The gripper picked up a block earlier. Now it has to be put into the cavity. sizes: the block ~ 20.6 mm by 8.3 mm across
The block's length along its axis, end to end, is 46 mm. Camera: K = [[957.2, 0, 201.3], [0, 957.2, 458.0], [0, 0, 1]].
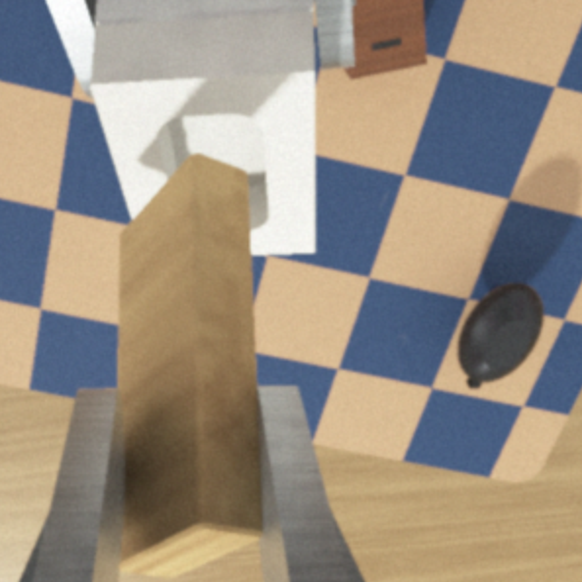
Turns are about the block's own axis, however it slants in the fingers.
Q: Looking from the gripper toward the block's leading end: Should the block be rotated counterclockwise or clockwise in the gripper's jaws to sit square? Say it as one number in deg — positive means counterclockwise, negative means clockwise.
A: 30.5

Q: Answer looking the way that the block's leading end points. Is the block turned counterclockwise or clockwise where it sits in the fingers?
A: Clockwise

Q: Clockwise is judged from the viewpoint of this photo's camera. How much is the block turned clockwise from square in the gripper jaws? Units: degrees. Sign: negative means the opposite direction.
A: 30.5

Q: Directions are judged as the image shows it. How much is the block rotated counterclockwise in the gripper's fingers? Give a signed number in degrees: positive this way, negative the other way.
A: -30.5

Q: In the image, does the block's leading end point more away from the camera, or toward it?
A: Away
